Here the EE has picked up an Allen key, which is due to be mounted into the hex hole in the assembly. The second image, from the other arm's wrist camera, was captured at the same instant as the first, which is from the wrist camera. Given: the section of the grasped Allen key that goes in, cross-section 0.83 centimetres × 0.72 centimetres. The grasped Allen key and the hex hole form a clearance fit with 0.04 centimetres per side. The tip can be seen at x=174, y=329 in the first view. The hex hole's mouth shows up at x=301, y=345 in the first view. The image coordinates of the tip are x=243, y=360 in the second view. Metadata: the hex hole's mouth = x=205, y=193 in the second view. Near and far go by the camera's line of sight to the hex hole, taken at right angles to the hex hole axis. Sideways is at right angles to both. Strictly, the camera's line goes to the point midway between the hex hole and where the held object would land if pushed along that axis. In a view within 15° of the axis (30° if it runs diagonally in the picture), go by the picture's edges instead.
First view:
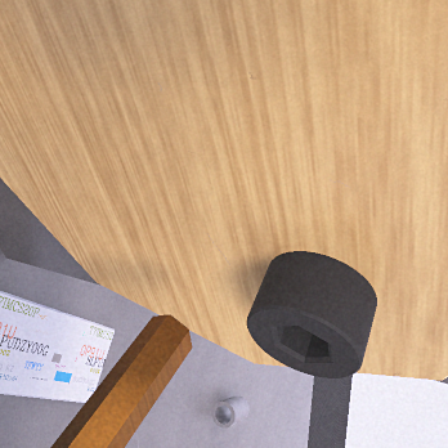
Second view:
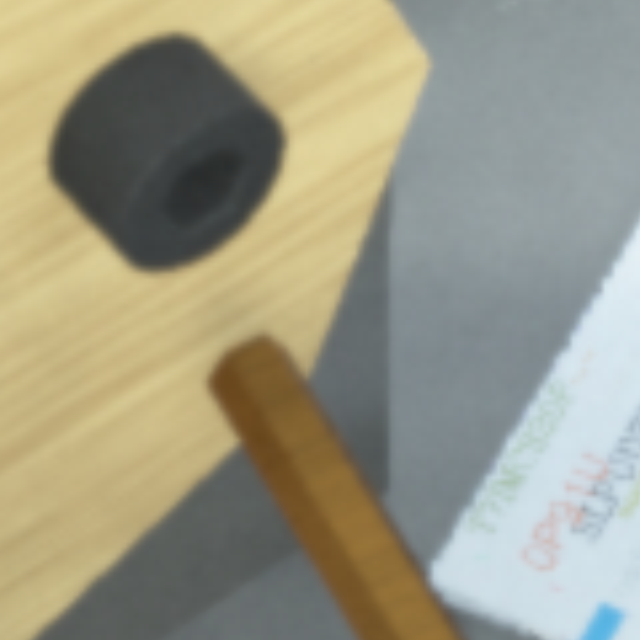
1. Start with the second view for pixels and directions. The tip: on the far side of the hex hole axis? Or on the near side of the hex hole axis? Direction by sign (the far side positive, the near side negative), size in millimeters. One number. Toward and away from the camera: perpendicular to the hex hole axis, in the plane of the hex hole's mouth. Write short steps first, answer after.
The second view: tip at x=243, y=360, hex hole at x=205, y=193
The first view: tip at x=174, y=329, hex hole at x=301, y=345
Let g be the gap along the axis, d the offset away from the second view's camera, and s the offset to the right in the second view
s ≈ -7.7 mm
In the second view it looks 12.9 mm out along the axis: 0.85 g + 0.53 d + 0.01 s = 12.9
In the first view it looks -20.0 mm across the axis (right is positive): -0.78 d + 0.62 s = -20.0
Solving: g = 3.1 mm, d = 19.5 mm
Answer: +19.5
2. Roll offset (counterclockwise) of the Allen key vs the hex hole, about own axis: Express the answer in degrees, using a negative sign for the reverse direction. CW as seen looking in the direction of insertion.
0
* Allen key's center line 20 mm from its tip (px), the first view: x=101, y=429
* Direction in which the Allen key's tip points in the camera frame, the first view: [0.53, -0.51, 0.68]
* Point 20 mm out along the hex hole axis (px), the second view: x=348, y=341
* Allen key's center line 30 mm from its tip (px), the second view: x=406, y=629
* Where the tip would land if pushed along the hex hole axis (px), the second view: x=221, y=338
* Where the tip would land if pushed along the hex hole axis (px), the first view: x=182, y=313
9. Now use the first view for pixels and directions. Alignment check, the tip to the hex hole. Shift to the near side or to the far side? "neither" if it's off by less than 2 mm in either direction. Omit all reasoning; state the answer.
Near side
